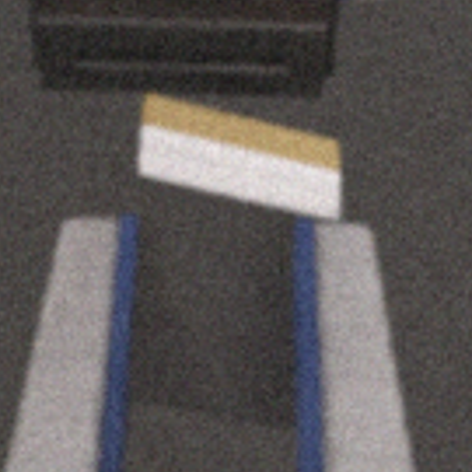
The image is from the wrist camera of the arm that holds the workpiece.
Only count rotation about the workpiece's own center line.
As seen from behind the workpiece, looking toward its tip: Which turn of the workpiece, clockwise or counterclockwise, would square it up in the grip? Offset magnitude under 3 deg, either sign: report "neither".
Counterclockwise
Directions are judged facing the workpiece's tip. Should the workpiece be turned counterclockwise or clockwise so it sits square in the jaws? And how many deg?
21.6 deg clockwise
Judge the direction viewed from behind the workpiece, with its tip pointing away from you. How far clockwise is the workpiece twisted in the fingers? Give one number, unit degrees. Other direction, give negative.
21.6
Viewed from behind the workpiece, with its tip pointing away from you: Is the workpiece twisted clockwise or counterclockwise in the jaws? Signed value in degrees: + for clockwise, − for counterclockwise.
21.6
